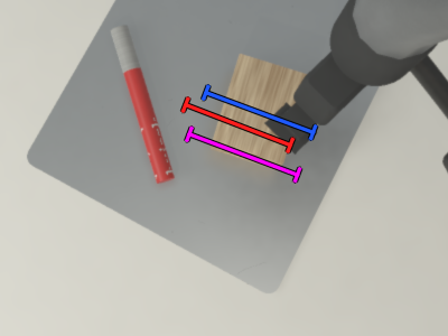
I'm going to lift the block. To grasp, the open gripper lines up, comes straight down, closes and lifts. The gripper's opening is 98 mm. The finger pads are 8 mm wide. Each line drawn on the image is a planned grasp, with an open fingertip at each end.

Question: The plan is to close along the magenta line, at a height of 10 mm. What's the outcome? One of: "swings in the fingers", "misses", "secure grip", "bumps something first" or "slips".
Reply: secure grip
